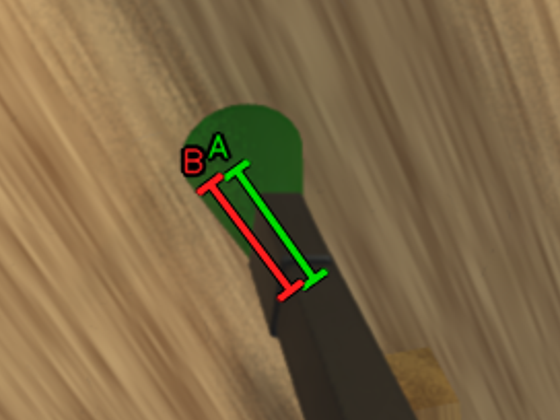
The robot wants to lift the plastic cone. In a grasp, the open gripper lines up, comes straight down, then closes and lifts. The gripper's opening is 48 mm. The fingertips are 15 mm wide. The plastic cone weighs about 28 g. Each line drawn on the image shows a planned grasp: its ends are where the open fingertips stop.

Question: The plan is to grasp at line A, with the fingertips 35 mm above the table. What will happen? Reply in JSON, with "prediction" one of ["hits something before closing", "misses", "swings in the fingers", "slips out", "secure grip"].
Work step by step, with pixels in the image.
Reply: Open fingertips: (236, 170) and (314, 279)
Way in: clear.
The fingers overlap it by 21 mm from their tips.
Width at the pads: 19 mm
Once gripped, the pads press on it about 15° from head-on.
Weight: about 28 g
Center of mass: (254, 189), 2 mm horizontally from the middle of where it's gripped
The pads can hold that.
Answer: {"prediction": "secure grip"}
